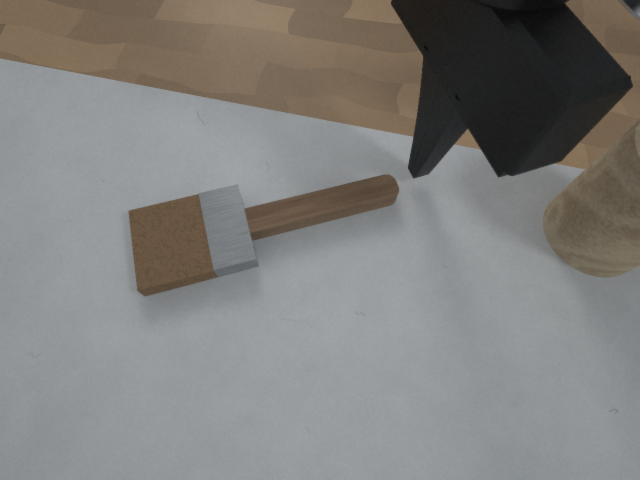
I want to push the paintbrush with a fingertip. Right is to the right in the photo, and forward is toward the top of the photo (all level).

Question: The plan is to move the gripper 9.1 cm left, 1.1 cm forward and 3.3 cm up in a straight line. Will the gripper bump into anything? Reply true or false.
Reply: false
